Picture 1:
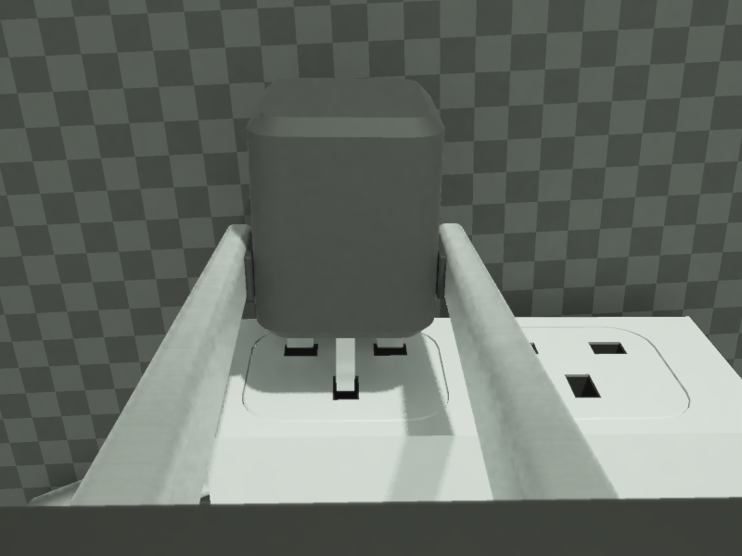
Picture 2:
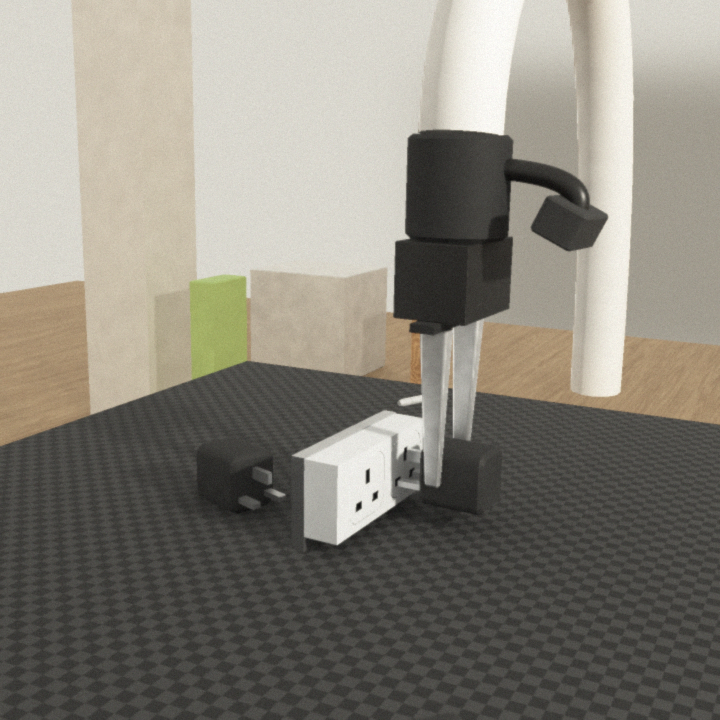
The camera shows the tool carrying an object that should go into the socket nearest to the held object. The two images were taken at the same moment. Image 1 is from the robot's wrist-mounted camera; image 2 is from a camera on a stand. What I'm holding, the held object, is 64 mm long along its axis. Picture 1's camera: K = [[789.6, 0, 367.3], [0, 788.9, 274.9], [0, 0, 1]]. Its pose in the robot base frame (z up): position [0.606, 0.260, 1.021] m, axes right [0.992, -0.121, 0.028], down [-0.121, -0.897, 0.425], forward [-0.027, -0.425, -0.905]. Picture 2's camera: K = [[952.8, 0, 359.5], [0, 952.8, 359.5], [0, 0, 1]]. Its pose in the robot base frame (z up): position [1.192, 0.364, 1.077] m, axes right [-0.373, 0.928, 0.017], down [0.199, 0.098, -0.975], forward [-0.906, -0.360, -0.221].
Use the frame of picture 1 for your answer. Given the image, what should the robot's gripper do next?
It's lined up and straight, so slide it straight in.
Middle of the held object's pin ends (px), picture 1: (345, 365)
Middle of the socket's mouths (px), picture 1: (345, 370)
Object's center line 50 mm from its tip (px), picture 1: (345, 160)
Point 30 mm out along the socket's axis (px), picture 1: (345, 254)
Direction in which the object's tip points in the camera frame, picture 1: [-0.01, 0.90, 0.43]
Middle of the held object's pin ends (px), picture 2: (407, 464)
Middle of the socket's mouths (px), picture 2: (405, 464)
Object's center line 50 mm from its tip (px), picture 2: (473, 477)
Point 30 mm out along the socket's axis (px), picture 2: (444, 471)
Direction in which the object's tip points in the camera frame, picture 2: [-0.87, -0.12, 0.48]
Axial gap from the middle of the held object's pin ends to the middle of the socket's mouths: 1.4 mm
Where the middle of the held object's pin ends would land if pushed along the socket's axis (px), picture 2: (405, 464)
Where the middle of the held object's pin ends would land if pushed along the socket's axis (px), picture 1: (345, 370)
